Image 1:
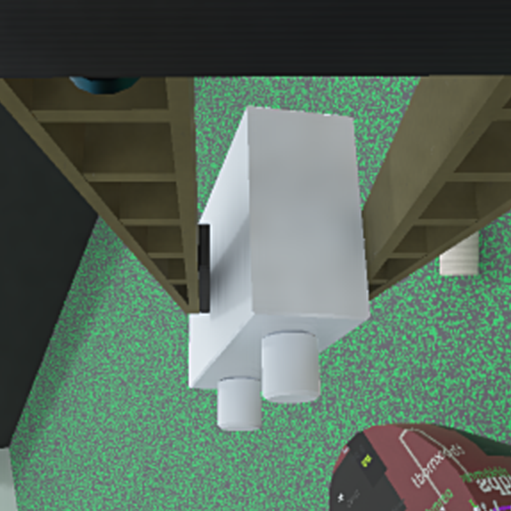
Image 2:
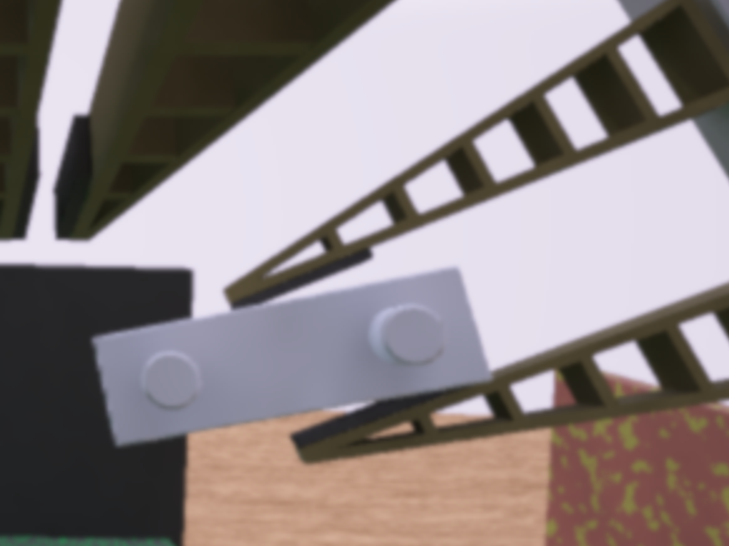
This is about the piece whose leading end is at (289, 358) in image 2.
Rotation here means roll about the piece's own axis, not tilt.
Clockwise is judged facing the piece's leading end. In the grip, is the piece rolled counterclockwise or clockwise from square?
clockwise
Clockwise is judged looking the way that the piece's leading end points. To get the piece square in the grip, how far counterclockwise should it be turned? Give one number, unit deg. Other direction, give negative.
-11
